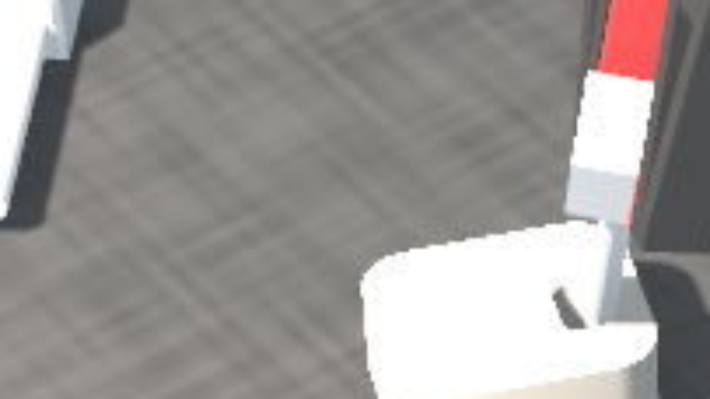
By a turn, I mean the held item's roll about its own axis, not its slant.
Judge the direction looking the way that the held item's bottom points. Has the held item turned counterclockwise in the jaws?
no

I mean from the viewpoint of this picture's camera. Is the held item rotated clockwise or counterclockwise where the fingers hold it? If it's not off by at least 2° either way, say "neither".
clockwise

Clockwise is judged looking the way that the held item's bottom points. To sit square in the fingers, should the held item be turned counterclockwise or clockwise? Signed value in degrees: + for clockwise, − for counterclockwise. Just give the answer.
-26
